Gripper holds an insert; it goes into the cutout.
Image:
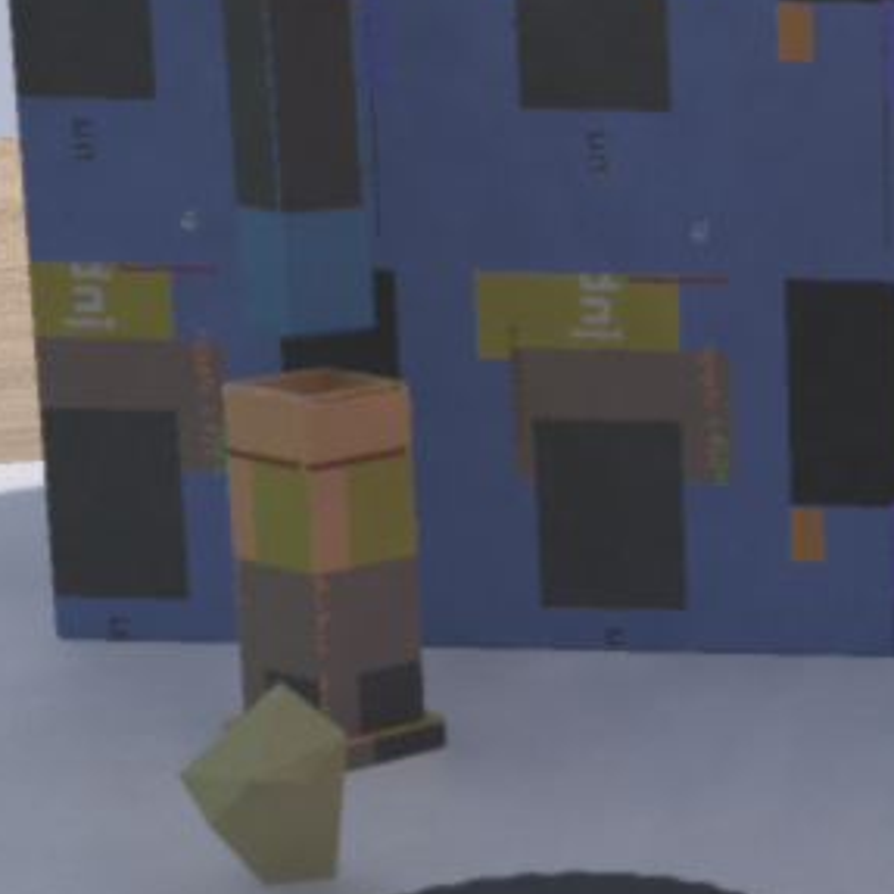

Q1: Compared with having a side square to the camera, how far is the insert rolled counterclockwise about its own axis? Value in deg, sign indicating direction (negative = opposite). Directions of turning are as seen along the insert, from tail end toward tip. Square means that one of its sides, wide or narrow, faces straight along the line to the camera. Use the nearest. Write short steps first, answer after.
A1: Across its tip, its midline runs from [273, 334] to [346, 325]
Square to the camera, that would run from [268, 331] to [351, 328]
So it's rolled about 28° counterclockwise
Answer: +28
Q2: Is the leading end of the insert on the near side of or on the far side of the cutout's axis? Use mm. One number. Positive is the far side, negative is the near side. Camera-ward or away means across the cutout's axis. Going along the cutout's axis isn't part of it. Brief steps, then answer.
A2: Tip at [310, 329], cutout at [315, 383]
Gap along the axis ≈ 4.1 mm
Pushed straight in, it lands at [312, 370]
Its miss has a component of 12.4 px to the far side
Scale that way ≈ 1.8 px/mm
Offset = 12.4 / 1.8 = 6.9 mm
Answer: +6.9
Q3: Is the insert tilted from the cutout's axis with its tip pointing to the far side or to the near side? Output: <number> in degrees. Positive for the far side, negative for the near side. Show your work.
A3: If it were straight, the insert would be seen about 80° from end-on
It's seen about 81° from end-on
Its tail end leans 81 - 80 = 1° to the far side, so its tip points to the near side
Answer: -1
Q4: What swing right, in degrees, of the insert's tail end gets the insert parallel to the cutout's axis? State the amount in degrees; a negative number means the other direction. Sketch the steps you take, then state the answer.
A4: Tip at [310, 329]
30 mm back along its center line: [289, 23]
If it were straight, that would be at [292, 24]
The difference has a component of 3.5 px left
At about 10.68 px/mm, that's 3.5 / 10.68 = 0.3 mm
Its tail end leans asin(0.3 / 30) = 1° that way, so its tip points right
Answer: +1
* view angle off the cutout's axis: 80 degrees
